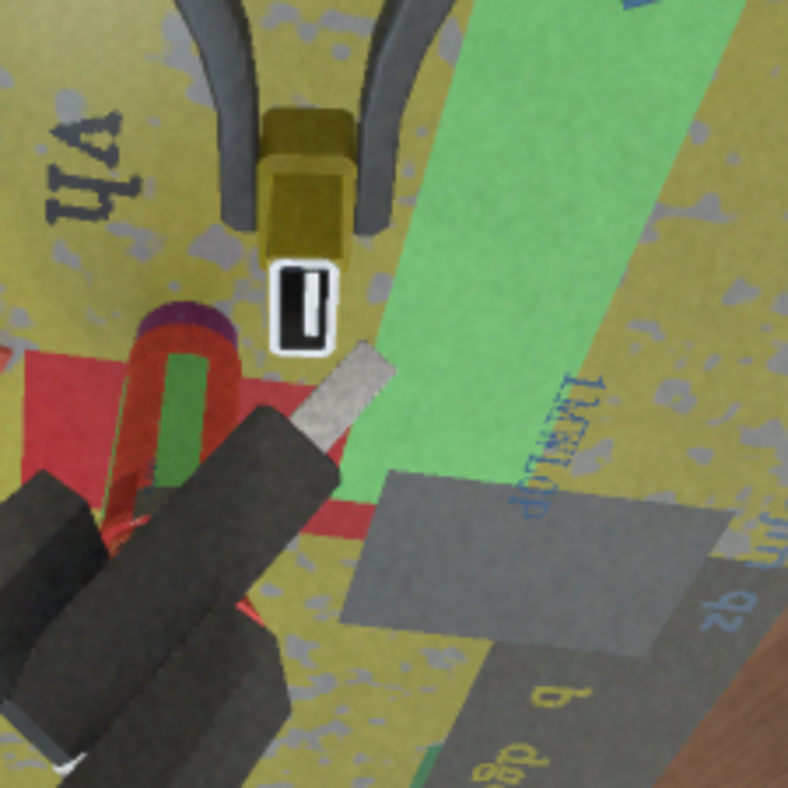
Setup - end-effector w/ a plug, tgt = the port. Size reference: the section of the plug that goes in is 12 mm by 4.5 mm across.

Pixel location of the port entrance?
[302, 309]
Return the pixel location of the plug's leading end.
[360, 374]
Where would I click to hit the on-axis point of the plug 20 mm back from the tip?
[226, 522]
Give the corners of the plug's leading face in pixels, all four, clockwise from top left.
[363, 336], [399, 369], [357, 408], [324, 378]
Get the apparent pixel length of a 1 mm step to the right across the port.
9.5
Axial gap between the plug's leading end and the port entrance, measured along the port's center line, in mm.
13.1 mm
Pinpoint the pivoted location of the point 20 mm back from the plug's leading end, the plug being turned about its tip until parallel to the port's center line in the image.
[362, 551]
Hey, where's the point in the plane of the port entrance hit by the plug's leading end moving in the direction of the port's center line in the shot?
[359, 277]
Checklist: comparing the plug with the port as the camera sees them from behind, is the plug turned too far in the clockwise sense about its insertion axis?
Yes
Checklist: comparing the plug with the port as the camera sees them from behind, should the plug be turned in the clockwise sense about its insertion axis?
No
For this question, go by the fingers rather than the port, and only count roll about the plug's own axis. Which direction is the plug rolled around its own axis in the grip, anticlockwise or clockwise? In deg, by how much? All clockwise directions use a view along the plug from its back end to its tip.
26° clockwise
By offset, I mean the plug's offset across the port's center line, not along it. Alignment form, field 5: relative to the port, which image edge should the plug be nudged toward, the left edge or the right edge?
Left edge
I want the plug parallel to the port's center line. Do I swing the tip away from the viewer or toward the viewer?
Away
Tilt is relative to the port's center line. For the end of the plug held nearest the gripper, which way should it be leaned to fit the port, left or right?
right
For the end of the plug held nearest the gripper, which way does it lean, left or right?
left
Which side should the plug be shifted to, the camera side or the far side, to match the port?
The far side, 4.9 mm.
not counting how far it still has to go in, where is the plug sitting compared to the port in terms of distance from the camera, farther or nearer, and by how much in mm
nearer, 4.9 mm
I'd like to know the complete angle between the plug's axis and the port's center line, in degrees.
38
